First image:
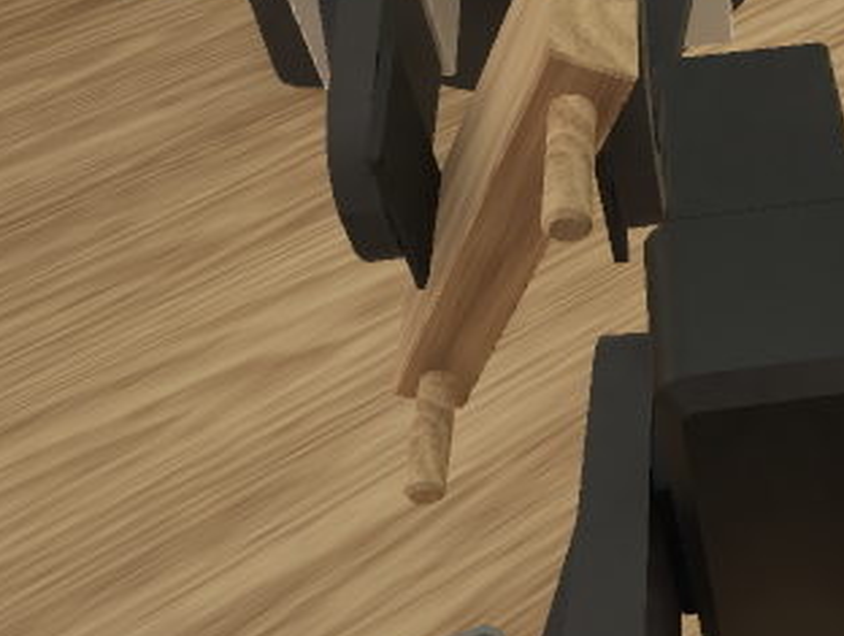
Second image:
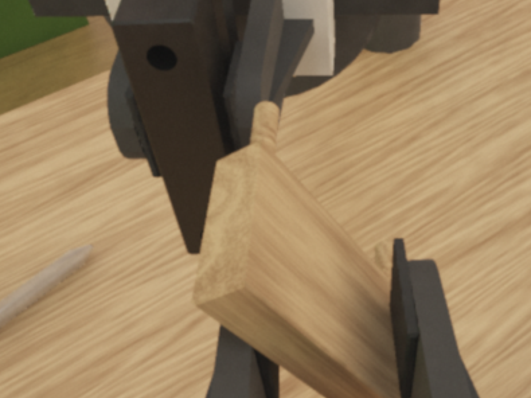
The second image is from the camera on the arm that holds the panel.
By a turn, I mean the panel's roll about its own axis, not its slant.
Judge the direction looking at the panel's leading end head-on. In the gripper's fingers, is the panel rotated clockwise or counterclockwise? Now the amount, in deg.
Clockwise, 29 degrees
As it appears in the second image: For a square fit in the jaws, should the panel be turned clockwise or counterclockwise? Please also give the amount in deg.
Clockwise, 29 degrees
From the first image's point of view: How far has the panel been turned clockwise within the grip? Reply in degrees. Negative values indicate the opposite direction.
29
